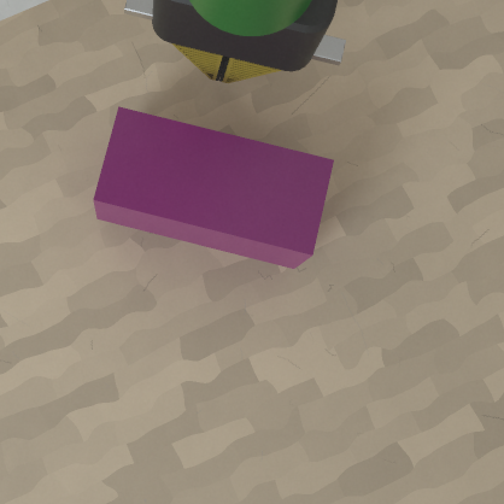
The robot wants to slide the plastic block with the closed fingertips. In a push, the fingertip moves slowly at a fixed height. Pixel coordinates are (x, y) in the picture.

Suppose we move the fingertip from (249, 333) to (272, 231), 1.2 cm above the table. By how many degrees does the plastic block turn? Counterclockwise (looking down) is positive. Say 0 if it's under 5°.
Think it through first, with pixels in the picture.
In the picture, it goes mostly up.
The center of mass is at (209, 190). Projected to the push's height, it's at (207, 196).
The push's line passes right of the center of mass.
Pushing up, right of the center of mass, turns it counterclockwise.
Answer: 19
